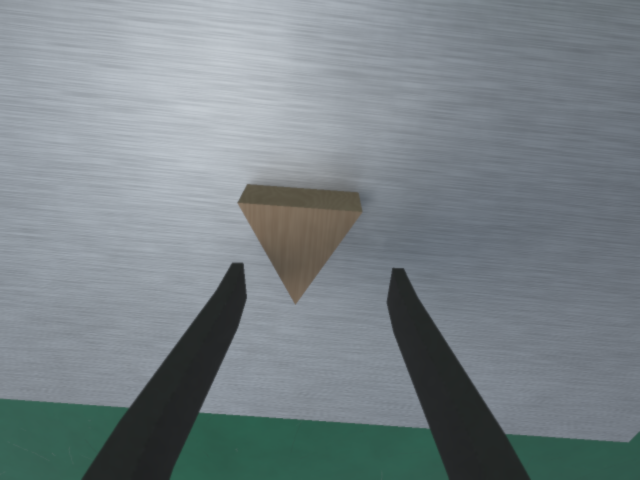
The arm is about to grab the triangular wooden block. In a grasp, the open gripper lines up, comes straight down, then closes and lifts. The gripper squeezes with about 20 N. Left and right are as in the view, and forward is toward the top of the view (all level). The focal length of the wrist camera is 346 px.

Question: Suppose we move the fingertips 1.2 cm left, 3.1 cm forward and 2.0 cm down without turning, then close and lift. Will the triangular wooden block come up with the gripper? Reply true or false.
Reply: true

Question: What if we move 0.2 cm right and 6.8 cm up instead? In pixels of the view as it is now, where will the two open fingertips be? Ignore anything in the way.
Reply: (208, 413) and (429, 420)
